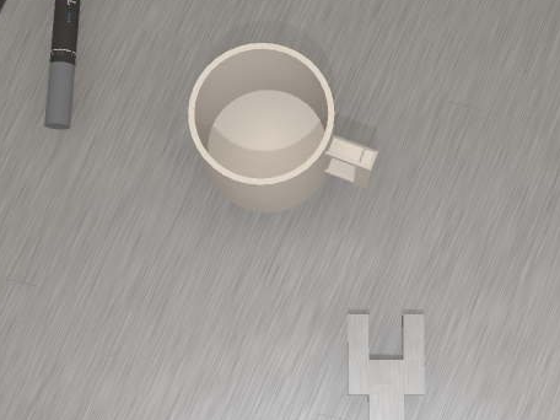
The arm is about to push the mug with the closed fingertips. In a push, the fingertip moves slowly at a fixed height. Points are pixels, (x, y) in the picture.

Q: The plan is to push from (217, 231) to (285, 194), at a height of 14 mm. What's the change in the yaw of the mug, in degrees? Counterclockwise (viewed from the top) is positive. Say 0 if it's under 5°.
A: 19
